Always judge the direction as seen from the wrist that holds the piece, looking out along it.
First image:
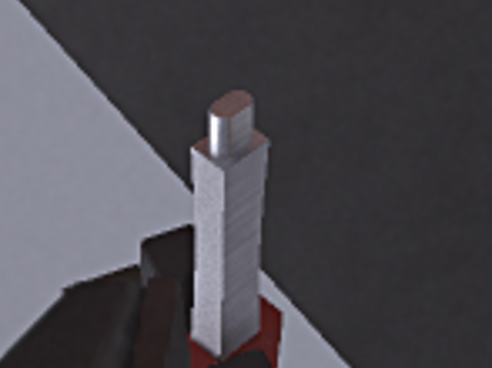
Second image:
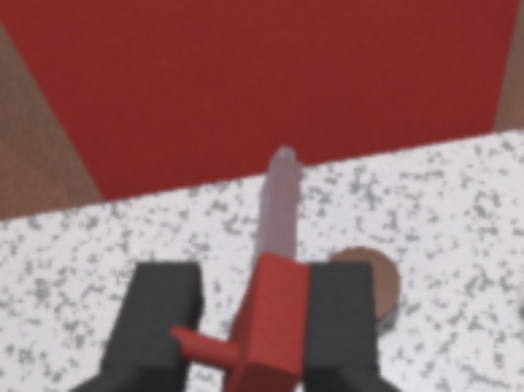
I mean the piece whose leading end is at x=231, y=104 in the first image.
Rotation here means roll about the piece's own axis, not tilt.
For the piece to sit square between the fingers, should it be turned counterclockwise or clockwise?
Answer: Counterclockwise
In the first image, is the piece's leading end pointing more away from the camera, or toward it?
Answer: Toward
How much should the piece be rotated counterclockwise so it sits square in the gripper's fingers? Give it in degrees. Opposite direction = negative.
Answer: +20.7
